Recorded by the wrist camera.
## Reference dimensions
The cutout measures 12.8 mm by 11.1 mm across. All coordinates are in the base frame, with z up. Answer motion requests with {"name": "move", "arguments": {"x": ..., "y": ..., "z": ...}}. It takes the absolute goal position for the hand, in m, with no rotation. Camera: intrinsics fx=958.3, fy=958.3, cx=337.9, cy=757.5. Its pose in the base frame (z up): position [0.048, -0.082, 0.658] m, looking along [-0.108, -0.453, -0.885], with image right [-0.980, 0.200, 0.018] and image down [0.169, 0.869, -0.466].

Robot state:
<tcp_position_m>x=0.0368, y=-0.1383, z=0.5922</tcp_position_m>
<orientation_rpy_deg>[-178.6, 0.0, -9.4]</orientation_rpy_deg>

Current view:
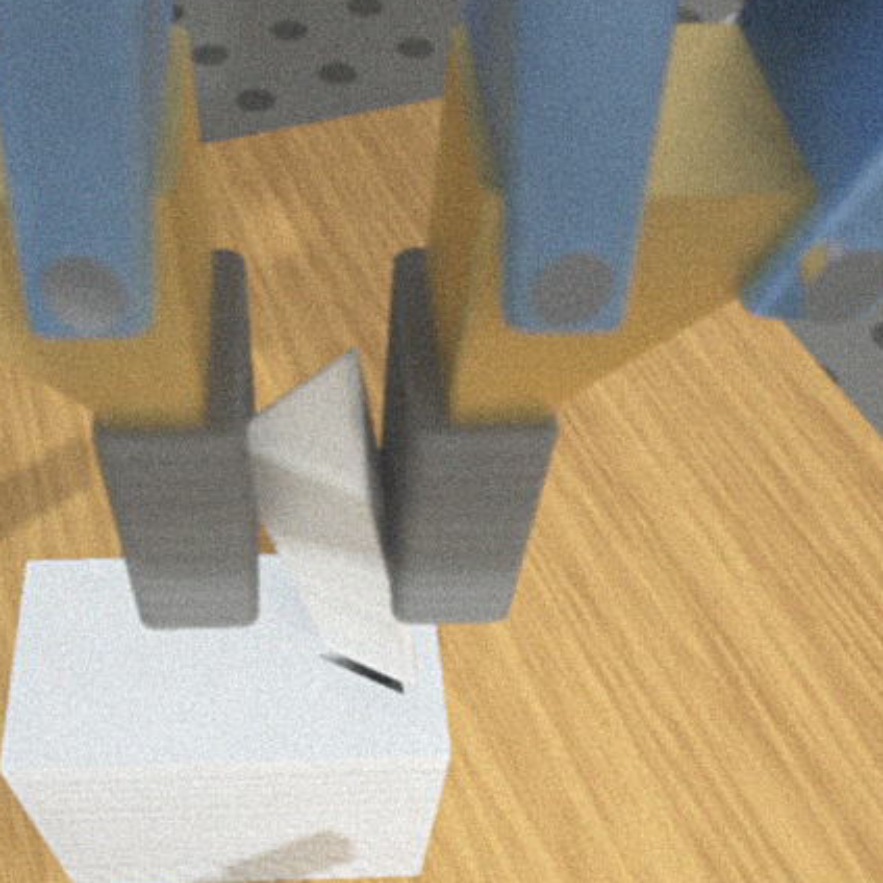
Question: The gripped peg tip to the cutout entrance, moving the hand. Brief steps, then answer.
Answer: Now at x=0.0368, y=-0.1383, z=0.5922
Move by x=0.0008, y=-0.0022, z=-0.0051
x: 0.0368 + 0.0008 = 0.0376
y: -0.1383 - 0.0022 = -0.1405
z: 0.5922 - 0.0051 = 0.5871
Answer: {"name": "move", "arguments": {"x": 0.0376, "y": -0.1405, "z": 0.5871}}
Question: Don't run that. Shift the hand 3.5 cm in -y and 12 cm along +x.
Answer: {"name": "move", "arguments": {"x": 0.1568, "y": -0.1733, "z": 0.5922}}
